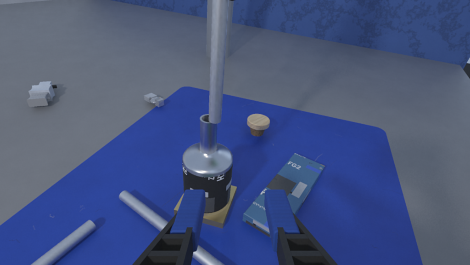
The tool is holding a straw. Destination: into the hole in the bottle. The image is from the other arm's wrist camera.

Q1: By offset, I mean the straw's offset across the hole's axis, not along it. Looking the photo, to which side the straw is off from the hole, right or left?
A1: Right
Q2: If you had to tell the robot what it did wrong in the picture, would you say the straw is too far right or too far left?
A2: I'd say it's too far right.
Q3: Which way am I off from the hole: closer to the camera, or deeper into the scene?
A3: Closer to the camera.
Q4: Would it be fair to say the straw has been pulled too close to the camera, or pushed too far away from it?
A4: pulled
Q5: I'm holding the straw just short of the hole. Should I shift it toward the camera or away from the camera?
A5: I should shift it away from the camera.
